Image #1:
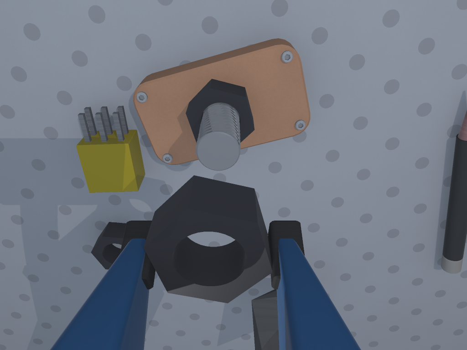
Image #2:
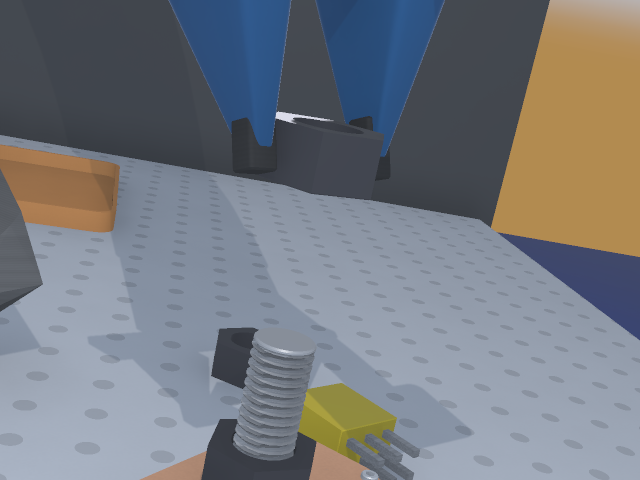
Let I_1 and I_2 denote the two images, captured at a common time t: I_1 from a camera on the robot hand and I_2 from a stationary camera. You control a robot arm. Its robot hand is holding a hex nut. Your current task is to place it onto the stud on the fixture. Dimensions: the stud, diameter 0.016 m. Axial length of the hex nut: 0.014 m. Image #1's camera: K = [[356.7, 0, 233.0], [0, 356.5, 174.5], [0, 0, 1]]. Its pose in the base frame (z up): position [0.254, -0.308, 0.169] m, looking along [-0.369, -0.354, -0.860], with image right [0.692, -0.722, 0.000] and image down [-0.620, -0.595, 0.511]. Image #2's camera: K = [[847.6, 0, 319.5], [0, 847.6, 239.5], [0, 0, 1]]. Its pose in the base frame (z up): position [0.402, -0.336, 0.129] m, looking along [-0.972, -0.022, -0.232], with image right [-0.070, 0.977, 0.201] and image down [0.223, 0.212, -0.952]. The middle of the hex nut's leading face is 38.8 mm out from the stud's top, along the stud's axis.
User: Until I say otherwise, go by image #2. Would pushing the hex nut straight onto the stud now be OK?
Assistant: Yes. It's lined up and straight, so slide it straight on.
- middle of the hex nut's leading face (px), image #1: (212, 222)
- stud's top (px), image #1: (218, 152)
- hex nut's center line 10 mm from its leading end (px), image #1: (210, 249)
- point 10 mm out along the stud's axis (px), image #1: (216, 166)
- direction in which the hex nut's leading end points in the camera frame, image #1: [0.00, -0.51, 0.86]
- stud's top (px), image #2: (285, 339)
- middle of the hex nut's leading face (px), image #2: (316, 183)
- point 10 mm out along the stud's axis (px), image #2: (293, 300)
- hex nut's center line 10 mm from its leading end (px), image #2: (325, 141)
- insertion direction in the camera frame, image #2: [-0.20, 0.95, 0.23]
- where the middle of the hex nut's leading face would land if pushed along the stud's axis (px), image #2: (284, 338)
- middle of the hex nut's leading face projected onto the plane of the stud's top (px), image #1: (218, 153)
